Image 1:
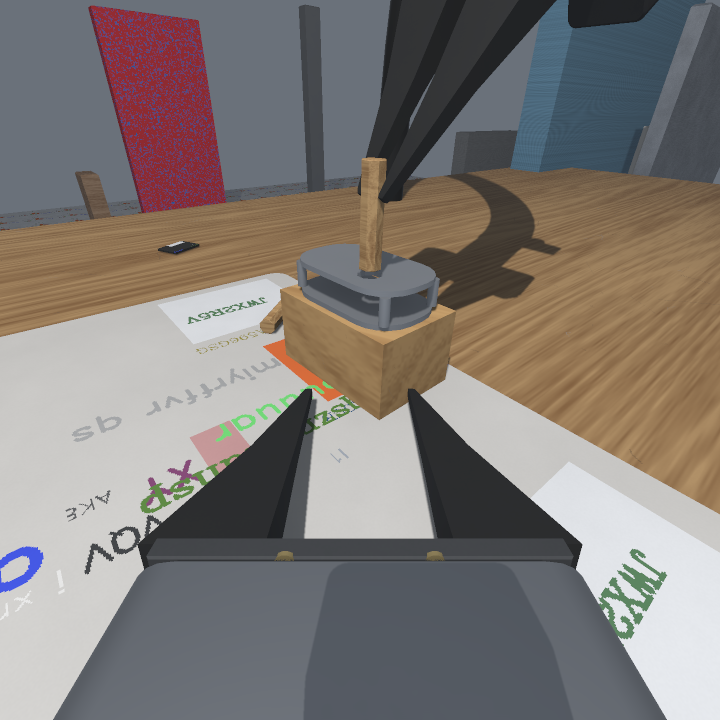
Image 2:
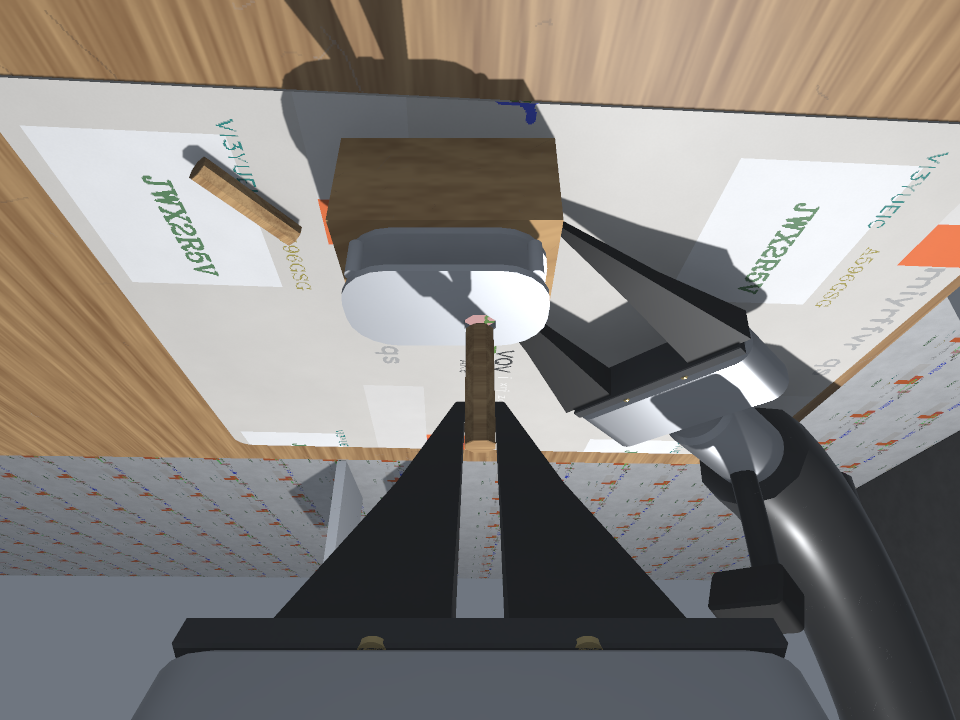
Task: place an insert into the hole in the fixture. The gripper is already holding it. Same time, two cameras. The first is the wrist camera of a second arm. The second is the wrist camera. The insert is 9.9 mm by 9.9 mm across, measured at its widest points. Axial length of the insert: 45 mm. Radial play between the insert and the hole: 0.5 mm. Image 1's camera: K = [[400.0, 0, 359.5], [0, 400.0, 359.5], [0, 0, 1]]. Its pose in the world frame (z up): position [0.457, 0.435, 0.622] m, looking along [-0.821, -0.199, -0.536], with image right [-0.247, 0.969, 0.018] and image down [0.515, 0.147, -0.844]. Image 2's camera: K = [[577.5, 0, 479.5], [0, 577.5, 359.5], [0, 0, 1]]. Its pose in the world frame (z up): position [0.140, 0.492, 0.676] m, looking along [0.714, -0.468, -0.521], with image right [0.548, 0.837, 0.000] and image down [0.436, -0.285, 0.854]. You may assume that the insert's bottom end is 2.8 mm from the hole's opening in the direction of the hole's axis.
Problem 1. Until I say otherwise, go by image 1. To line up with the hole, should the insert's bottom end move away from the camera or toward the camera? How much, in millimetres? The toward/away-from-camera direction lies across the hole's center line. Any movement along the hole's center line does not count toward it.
0 mm
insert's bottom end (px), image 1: (370, 268)
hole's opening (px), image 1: (369, 274)
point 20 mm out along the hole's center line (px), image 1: (371, 230)
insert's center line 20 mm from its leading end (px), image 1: (371, 223)
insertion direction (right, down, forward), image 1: [-0.02, 0.84, 0.54]
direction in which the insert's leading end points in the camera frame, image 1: [-0.02, 0.84, 0.54]
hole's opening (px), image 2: (479, 324)
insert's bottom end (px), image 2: (479, 330)
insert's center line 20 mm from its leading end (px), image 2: (479, 379)
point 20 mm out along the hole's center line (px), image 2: (479, 372)
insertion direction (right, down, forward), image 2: [0.00, -0.85, 0.52]
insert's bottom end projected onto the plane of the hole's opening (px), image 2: (479, 324)
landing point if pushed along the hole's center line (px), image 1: (369, 274)

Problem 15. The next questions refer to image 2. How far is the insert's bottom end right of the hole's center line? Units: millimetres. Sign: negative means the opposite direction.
0
